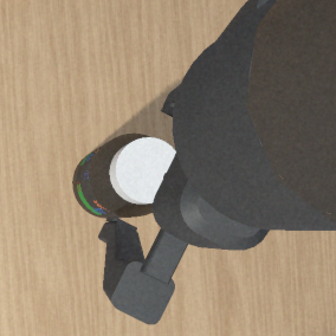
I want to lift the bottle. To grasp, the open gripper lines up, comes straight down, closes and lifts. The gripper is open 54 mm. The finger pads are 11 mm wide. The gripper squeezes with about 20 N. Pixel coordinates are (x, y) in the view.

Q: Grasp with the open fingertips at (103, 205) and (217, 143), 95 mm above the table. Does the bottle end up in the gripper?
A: No.
